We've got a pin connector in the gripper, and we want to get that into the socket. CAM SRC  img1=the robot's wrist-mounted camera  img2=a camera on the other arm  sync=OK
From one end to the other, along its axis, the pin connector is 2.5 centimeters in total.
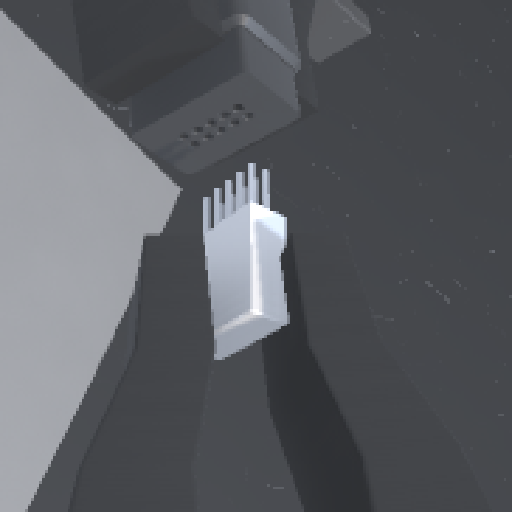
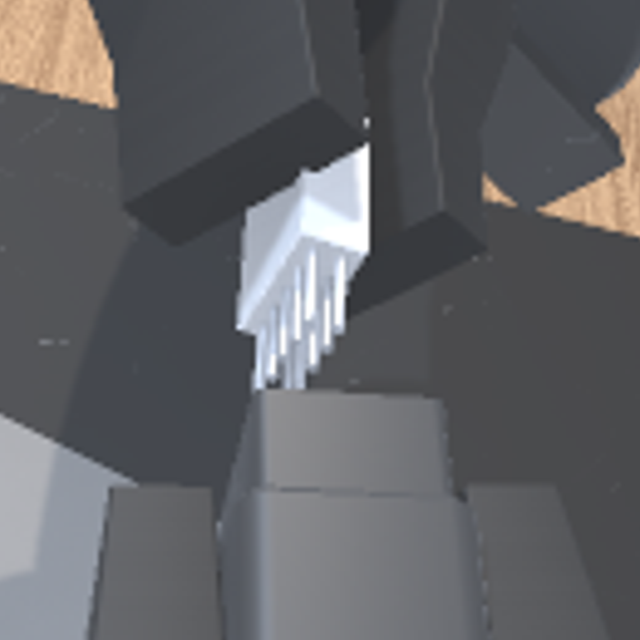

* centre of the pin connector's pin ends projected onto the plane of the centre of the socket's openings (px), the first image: (229, 129)
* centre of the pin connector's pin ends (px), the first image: (235, 185)
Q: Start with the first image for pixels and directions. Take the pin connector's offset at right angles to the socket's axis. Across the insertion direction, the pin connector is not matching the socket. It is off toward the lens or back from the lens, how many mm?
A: Back from the lens, 1.0 mm.
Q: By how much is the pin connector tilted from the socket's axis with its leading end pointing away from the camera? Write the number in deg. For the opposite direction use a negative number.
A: 3
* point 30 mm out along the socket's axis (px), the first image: (232, 307)
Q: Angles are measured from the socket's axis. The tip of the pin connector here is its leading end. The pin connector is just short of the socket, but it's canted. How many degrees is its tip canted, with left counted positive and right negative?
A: -4°
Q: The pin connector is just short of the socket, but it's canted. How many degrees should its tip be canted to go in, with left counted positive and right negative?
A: +4°
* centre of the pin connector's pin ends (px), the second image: (298, 363)
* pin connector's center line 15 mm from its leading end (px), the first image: (235, 275)
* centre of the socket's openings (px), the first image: (216, 126)
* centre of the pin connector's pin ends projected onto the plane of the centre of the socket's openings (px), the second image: (302, 467)
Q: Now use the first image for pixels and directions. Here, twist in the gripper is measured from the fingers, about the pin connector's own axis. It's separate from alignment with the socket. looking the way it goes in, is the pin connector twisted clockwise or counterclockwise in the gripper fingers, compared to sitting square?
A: clockwise
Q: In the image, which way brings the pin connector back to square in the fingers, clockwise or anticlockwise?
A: anticlockwise
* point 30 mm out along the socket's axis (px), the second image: (307, 194)
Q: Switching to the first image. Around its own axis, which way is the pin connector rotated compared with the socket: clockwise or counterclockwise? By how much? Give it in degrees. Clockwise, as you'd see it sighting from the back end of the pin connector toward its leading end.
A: 14° counterclockwise
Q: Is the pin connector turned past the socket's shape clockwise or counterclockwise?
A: counterclockwise
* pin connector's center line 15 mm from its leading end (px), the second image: (303, 231)
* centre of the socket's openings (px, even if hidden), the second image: (323, 476)
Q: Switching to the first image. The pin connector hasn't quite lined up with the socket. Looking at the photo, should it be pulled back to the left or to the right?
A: It should be pulled back to the left.
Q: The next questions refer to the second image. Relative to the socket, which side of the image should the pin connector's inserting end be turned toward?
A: Right
